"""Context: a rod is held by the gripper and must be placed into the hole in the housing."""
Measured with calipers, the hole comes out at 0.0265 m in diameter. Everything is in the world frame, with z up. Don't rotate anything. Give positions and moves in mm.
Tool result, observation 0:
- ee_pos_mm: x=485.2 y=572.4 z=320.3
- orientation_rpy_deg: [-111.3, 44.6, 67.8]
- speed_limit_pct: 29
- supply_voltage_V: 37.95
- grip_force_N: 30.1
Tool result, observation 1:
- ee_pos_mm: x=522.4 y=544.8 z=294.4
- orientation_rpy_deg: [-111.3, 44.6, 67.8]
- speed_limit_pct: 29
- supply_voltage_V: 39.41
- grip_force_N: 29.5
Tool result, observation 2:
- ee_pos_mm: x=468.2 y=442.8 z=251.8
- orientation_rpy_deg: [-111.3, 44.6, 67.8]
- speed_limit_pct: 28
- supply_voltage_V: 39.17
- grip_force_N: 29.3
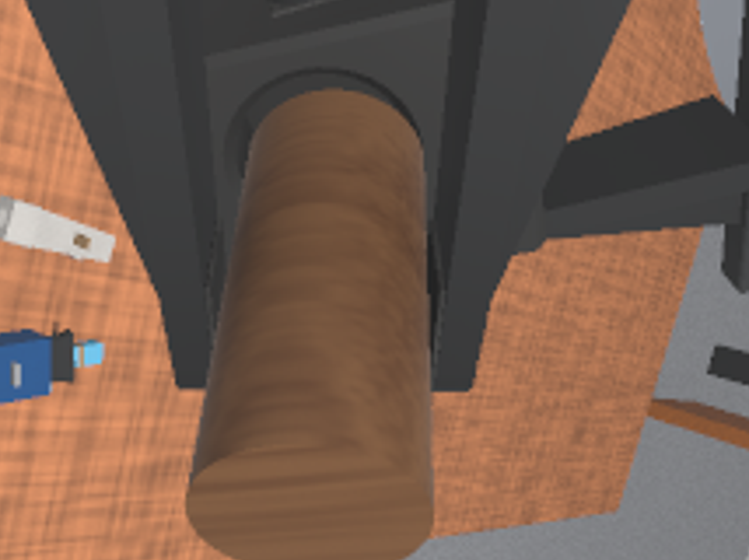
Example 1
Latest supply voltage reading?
39.17 V

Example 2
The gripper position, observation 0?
x=485.2 y=572.4 z=320.3

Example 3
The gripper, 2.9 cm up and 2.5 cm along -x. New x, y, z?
x=443.2 y=442.8 z=280.8
